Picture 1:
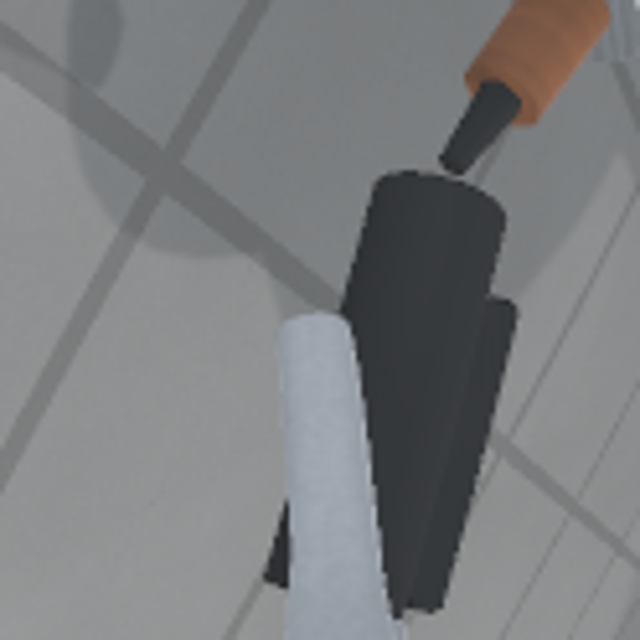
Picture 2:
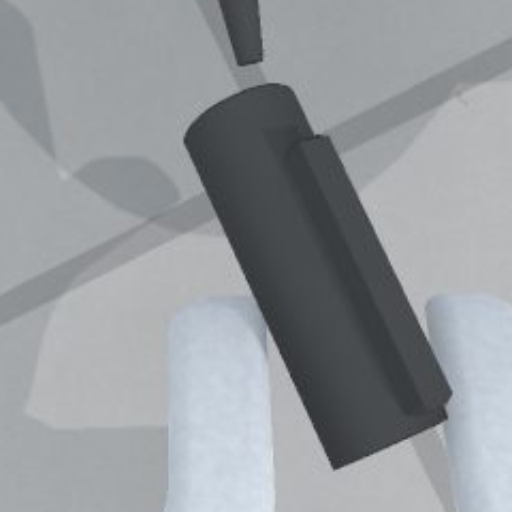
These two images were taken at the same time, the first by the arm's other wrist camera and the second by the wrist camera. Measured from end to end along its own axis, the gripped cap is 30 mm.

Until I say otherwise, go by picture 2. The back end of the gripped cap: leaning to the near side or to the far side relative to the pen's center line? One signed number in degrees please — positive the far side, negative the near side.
-15

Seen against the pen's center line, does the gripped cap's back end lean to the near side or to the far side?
near side

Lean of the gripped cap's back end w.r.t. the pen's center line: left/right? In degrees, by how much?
13° right

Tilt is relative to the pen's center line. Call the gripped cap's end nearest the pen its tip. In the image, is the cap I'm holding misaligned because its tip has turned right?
No

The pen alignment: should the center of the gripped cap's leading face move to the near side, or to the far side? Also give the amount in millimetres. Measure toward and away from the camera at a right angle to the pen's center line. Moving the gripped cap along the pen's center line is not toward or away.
2.3 mm to the far side

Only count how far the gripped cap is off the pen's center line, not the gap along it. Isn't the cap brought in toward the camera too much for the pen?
Yes
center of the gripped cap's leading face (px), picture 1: [441, 200]
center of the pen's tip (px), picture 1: [451, 166]
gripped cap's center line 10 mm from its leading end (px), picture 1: [407, 328]
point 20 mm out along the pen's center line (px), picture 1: [302, 371]
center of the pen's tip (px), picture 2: [250, 62]
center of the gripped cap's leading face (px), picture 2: [237, 115]
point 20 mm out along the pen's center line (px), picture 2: [296, 295]
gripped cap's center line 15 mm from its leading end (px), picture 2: [313, 276]
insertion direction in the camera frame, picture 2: [-0.20, -0.97, -0.11]
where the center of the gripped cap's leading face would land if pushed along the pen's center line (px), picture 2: [227, 63]
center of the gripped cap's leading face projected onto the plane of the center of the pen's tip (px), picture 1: [470, 158]

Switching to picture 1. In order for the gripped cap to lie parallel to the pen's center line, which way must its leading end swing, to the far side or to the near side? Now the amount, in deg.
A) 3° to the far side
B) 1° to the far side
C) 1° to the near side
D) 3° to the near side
A

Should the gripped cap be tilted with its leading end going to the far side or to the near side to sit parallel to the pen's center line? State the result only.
far side
